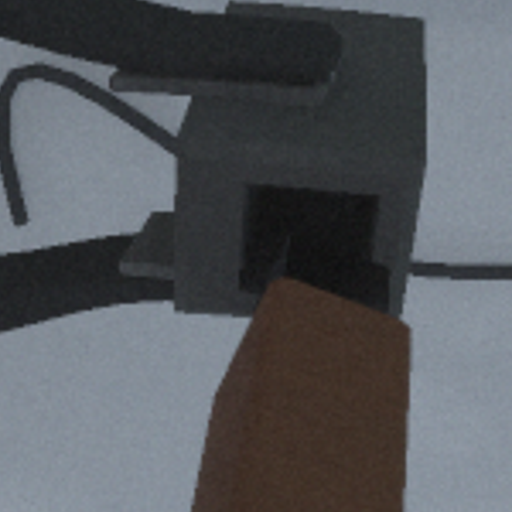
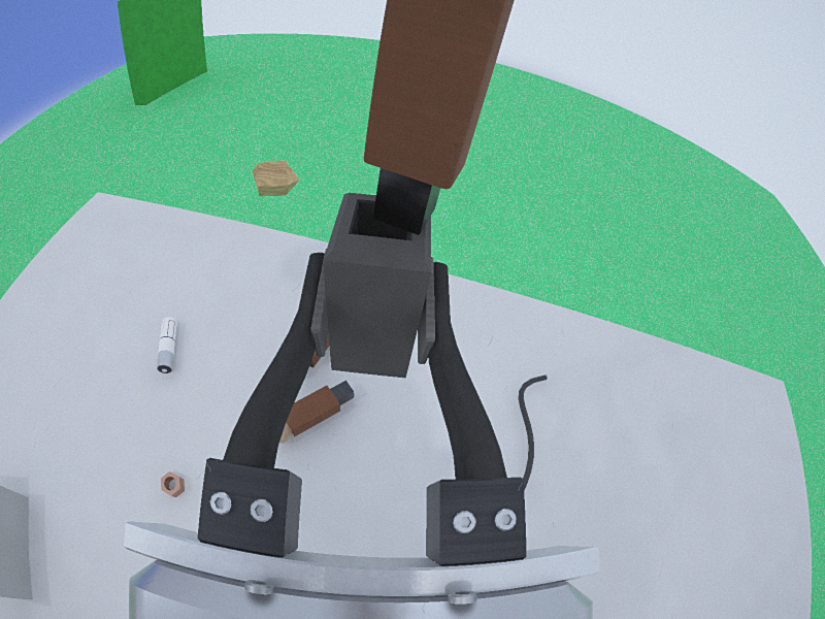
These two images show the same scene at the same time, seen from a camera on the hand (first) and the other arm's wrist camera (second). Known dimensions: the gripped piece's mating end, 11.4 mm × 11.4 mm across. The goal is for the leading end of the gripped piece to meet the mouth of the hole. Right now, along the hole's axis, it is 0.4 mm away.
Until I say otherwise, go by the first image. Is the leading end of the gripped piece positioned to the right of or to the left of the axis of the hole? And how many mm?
Right, 2.0 mm
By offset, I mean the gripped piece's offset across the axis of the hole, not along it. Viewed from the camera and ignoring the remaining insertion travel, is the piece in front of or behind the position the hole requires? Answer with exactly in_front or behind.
behind
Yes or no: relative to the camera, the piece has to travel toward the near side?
Yes
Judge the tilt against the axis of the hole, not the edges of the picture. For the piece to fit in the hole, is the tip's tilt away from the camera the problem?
No
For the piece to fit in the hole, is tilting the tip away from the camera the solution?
Yes
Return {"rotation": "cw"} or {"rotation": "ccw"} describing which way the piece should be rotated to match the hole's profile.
{"rotation": "ccw"}
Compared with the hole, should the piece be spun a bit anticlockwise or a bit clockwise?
anticlockwise
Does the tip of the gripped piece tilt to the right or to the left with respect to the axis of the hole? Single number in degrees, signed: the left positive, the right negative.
-1
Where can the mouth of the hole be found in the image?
(307, 244)
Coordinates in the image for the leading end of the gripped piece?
(320, 285)
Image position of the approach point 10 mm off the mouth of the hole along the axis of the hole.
(300, 293)
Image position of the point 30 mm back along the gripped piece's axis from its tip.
(295, 470)
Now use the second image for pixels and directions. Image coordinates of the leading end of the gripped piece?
(404, 214)
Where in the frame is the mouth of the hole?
(382, 218)
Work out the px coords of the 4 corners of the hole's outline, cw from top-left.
(359, 200), (411, 206), (409, 239), (350, 232)
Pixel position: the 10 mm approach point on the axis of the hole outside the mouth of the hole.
(386, 181)
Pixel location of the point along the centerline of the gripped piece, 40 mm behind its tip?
(442, 46)
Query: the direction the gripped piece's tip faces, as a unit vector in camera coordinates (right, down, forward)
[-0.18, 0.62, 0.76]
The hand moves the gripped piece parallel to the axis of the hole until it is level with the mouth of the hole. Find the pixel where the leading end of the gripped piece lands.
(404, 216)
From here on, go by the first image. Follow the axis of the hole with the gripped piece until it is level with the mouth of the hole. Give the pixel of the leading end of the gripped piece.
(321, 283)
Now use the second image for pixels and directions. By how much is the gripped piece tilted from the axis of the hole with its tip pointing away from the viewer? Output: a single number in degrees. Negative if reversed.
+1
